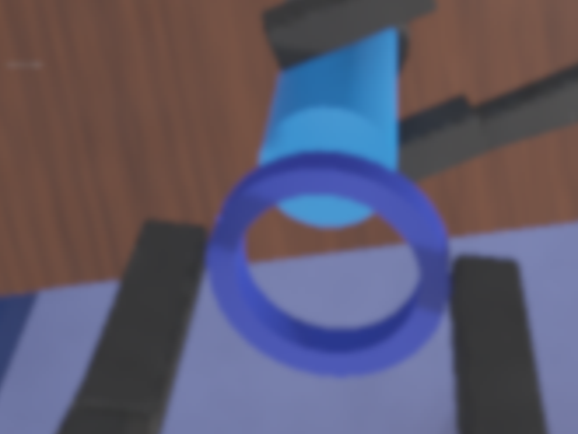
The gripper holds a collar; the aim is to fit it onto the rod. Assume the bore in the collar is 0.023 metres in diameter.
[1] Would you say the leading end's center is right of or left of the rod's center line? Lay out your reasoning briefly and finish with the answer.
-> Leading end at [331, 252], rod at [327, 167]
Gap along the axis ≈ 17.5 mm
Pushed straight on, it lands at [340, 167]
Its miss has a component of 12.4 px right
Scale that way ≈ 6.89 px/mm
Offset = 12.4 / 6.89 = 1.8 mm
Final answer: right

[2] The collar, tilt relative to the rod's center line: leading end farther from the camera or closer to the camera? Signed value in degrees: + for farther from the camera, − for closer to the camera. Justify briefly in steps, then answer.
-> If it were straight, the collar would be seen about 40° from end-on
It's seen about 40° from end-on
Its rear end leans 40 - 40 = 0°
Final answer: 0

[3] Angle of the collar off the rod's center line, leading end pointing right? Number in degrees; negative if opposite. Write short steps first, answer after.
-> Leading end at [331, 252]
10 mm back along its center line: [319, 312]
If it were straight, that would be at [325, 312]
The difference has a component of 6.6 px left
At about 8.53 px/mm, that's 6.6 / 8.53 = 0.8 mm
Its rear end leans asin(0.8 / 10) = 5° that way, so its leading end points right
Final answer: 5

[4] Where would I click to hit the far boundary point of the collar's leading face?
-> [321, 348]

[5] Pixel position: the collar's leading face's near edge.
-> [343, 150]

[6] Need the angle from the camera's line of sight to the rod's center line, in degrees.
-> 36
